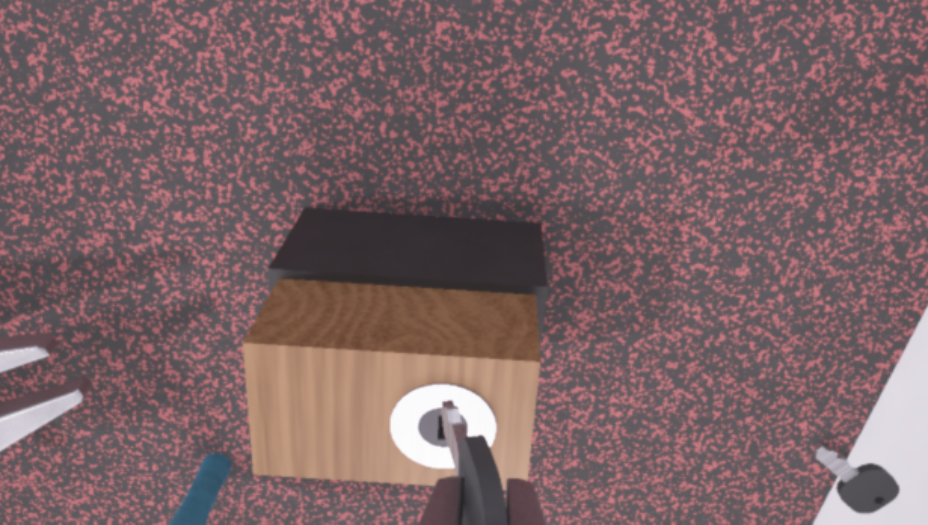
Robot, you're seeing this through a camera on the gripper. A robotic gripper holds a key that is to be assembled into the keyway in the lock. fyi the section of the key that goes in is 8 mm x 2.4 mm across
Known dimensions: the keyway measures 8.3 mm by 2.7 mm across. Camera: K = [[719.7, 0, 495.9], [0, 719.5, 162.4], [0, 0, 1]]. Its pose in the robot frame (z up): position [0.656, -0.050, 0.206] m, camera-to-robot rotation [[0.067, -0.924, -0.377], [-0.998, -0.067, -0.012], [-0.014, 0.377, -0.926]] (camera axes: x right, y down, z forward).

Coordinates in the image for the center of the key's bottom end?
(447, 405)
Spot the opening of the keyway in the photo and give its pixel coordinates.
(443, 427)
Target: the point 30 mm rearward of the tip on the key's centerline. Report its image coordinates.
(477, 501)
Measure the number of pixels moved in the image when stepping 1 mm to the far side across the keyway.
2.9
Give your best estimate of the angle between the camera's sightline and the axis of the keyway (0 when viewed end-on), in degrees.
43°
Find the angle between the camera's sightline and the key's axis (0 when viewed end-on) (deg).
33°
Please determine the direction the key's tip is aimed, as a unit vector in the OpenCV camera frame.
[-0.23, -0.22, 0.95]
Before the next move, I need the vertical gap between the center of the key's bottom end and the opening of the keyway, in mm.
35.0 mm
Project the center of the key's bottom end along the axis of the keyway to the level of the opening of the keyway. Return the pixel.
(457, 309)
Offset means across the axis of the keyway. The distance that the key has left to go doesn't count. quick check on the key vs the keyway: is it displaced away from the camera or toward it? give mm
toward the camera, 38.1 mm
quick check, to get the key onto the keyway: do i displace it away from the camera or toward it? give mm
away from the camera, 38.1 mm
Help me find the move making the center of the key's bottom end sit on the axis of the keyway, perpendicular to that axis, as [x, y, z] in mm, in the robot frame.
[-38.0, 2.3, 0.0]
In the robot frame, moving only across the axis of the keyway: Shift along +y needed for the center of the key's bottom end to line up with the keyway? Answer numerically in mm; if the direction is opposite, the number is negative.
2.3
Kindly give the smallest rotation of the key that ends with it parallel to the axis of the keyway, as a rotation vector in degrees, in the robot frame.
[-14, -10, 0]
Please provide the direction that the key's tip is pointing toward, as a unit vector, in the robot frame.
[-0.17, 0.24, -0.96]
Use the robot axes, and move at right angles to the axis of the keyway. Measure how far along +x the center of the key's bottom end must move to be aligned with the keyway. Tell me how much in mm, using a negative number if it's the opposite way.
-38.0
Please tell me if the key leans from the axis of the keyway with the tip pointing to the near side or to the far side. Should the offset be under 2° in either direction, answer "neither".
Far side
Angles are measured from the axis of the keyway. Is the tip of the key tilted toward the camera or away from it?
away
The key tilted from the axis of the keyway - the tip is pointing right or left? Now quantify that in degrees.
Left, 13°
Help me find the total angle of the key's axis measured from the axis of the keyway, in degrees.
17°
